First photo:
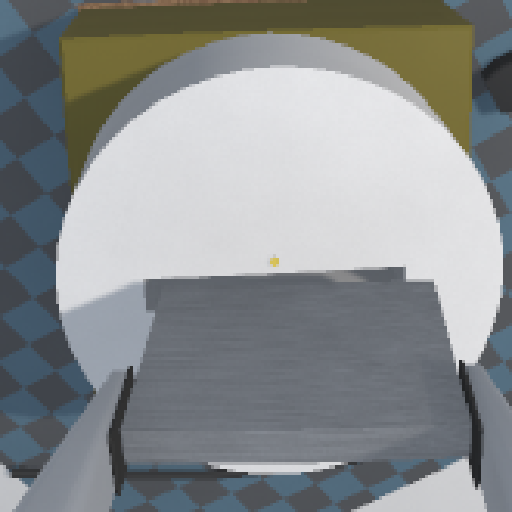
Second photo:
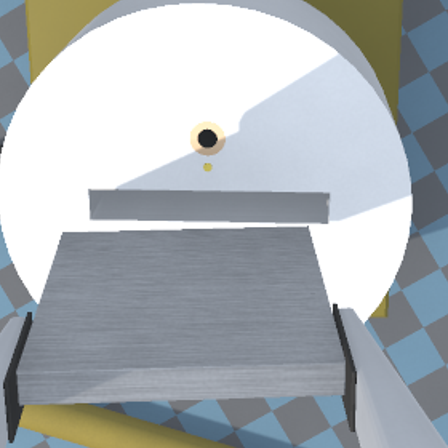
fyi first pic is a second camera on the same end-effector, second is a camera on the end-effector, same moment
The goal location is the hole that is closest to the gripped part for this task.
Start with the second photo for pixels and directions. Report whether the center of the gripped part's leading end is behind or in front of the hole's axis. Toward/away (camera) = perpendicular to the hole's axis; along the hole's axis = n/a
Behind
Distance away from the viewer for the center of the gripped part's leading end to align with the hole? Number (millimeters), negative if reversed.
-4.2
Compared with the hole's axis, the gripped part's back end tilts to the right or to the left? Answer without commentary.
Right
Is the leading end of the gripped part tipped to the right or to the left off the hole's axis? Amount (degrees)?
Left, 5°
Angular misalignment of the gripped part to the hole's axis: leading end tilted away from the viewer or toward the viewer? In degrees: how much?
Away, 1°
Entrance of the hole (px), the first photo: (275, 290)
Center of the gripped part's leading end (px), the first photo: (298, 297)
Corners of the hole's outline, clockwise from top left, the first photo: (143, 280), (405, 266), (405, 299), (146, 312)
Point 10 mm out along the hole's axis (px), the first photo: (278, 311)
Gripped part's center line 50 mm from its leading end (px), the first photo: (296, 437)
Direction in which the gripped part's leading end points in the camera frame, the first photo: [-0.03, -0.28, 0.96]
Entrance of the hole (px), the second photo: (208, 206)
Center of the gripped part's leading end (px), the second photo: (186, 241)
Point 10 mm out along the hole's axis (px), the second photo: (204, 225)
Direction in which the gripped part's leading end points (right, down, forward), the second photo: [-0.03, -0.28, 0.96]
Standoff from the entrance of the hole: 11.0 mm
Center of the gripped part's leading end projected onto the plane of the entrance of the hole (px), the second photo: (191, 220)
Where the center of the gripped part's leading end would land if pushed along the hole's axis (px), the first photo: (294, 274)
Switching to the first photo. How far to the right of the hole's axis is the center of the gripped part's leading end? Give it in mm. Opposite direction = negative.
4.4
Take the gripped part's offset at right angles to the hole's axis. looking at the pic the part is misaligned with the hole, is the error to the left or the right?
to the right
